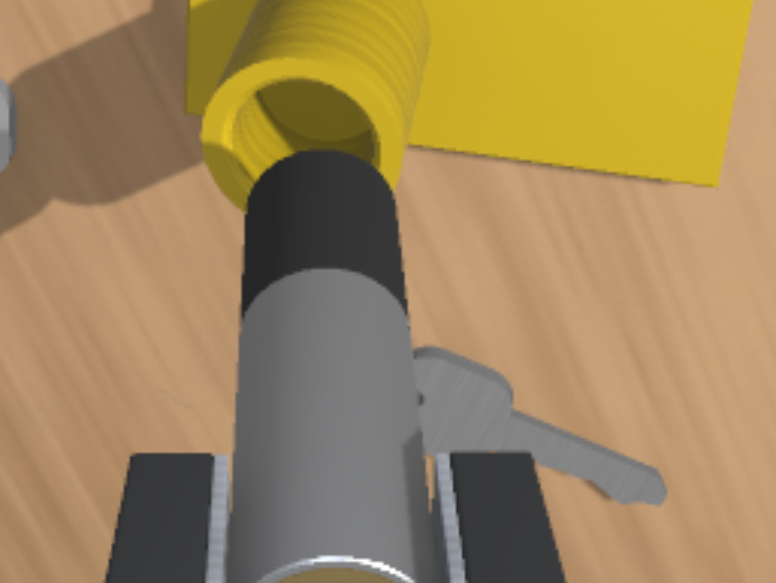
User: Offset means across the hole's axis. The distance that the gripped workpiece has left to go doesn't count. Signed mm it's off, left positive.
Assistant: -5.0 mm

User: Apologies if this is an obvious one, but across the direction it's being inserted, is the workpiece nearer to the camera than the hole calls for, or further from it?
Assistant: nearer

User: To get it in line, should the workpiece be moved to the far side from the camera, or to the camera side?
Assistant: To the far side from the camera, 4.1 mm.

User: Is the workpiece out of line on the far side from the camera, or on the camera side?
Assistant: On the camera side, 4.1 mm.

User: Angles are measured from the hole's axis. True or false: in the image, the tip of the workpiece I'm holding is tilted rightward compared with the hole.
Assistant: False

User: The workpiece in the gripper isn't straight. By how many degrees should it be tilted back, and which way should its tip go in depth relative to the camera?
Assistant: 4°, tip toward the camera

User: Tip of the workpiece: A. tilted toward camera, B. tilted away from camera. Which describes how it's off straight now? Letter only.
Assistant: B
